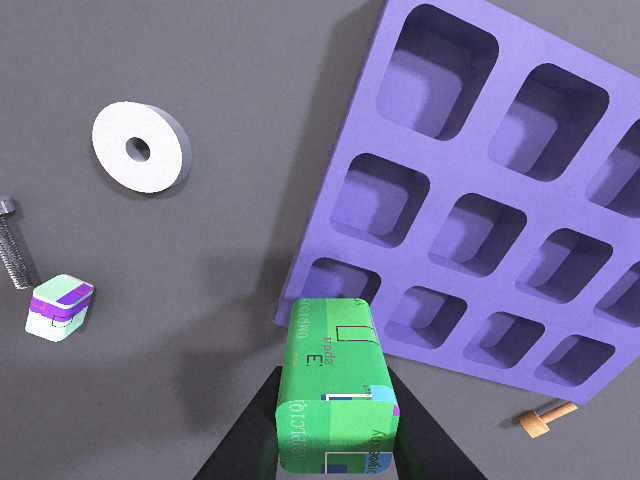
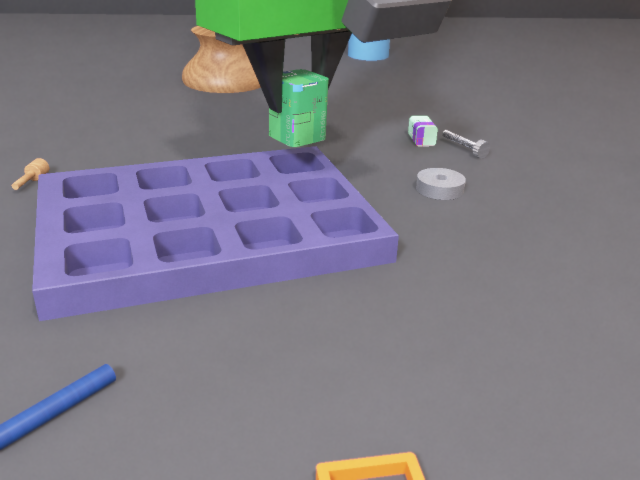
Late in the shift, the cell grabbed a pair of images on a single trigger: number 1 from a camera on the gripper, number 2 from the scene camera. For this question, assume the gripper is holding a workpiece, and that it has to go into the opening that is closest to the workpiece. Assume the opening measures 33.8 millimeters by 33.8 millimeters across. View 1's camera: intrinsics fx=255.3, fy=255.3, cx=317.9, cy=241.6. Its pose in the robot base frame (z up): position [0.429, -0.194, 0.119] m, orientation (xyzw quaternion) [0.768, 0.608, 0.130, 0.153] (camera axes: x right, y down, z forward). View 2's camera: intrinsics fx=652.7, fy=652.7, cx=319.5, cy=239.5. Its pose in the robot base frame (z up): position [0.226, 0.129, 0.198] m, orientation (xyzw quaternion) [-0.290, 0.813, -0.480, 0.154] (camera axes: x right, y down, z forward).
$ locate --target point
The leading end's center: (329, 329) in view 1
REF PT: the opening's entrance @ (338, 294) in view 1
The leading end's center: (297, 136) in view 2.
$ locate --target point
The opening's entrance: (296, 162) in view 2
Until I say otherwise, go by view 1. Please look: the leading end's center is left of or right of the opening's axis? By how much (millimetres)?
5.4 mm left
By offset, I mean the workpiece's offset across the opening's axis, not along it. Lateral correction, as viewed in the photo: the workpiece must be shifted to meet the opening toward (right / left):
Right
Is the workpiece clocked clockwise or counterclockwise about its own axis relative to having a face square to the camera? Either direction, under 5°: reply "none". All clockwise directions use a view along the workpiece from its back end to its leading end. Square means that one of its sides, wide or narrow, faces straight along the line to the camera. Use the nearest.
none
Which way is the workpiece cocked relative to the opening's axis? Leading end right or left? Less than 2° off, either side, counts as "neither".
neither
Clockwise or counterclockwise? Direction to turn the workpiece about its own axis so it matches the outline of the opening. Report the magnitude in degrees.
19° clockwise
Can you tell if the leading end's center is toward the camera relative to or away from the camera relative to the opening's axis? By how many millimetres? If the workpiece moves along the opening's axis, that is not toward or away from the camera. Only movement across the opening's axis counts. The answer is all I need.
5.5 mm away
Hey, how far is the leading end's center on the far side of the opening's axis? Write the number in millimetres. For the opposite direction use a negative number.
5.5
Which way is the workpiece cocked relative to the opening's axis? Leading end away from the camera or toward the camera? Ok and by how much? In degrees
0°
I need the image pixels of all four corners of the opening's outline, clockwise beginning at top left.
(315, 253), (385, 275), (357, 330), (293, 312)
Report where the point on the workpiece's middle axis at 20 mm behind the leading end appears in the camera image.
(332, 369)
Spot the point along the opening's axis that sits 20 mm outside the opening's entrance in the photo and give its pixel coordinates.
(342, 323)
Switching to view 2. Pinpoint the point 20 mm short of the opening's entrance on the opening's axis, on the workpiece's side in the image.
(296, 135)
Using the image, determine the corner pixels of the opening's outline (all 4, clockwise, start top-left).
(267, 156), (311, 151), (327, 169), (280, 174)
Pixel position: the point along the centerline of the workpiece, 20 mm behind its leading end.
(297, 109)
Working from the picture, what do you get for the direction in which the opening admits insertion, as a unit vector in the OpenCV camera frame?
[-0.03, 0.87, 0.49]
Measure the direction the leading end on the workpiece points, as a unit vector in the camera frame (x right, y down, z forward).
[-0.04, 0.87, 0.49]
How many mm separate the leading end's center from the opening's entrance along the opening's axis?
16.5 mm
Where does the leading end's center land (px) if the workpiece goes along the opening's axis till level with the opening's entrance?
(296, 158)
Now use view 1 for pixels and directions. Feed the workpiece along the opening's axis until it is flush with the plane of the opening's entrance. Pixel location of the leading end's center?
(327, 305)
